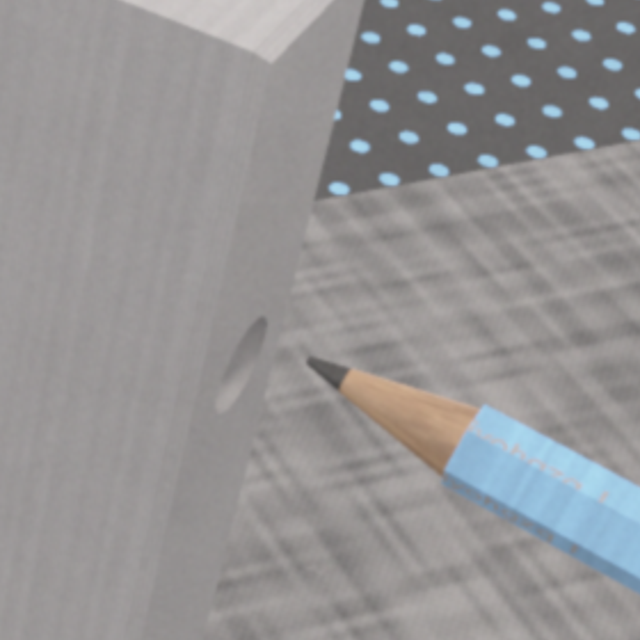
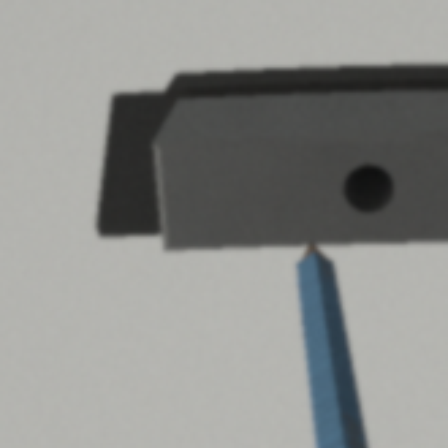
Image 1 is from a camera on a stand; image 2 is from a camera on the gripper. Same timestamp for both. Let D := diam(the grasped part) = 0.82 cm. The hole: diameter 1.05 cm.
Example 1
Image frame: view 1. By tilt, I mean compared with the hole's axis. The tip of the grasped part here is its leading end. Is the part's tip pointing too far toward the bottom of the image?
No
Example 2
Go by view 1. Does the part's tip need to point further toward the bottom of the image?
Yes
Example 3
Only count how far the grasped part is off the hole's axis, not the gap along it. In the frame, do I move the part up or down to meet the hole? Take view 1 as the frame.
down
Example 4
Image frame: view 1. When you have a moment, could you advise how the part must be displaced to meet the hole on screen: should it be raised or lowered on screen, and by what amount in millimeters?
Lowered, 3 mm
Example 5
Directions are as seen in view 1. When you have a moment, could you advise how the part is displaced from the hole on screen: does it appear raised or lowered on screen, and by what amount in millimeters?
Raised, 3 mm
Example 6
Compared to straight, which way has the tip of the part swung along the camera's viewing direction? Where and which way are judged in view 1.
Toward the camera
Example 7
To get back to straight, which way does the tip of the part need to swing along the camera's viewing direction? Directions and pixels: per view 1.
Away from the camera
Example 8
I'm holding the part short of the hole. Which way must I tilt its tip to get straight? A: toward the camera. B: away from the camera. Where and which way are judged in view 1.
B
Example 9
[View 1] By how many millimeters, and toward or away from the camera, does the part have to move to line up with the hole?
14 mm away from the camera.
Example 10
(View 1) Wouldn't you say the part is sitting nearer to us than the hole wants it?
Yes
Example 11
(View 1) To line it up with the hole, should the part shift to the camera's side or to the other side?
the other side
